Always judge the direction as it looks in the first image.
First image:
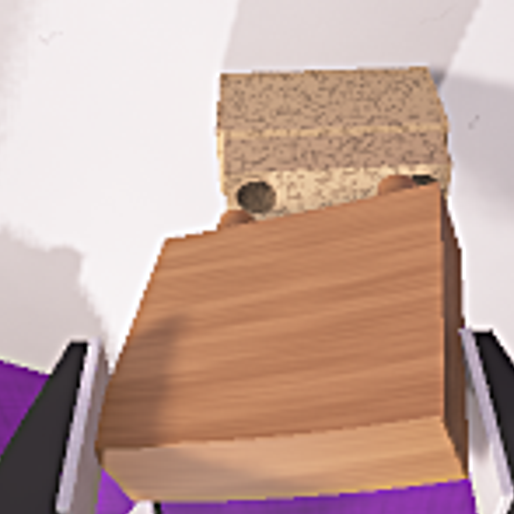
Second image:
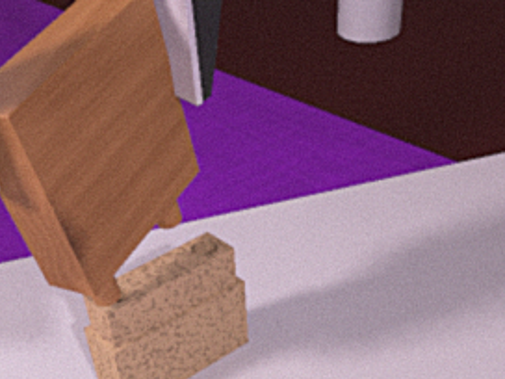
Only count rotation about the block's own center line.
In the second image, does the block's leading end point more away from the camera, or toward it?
Away

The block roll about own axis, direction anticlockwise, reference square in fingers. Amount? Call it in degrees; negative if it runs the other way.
20
